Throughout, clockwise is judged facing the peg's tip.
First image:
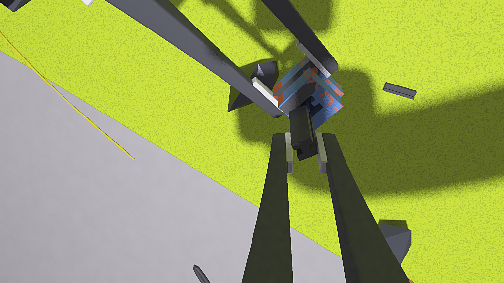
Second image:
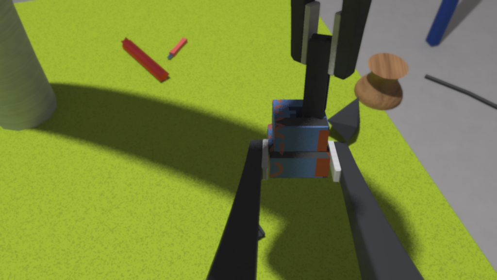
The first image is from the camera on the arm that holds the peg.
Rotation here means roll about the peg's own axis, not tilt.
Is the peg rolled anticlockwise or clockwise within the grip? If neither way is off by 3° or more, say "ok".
clockwise
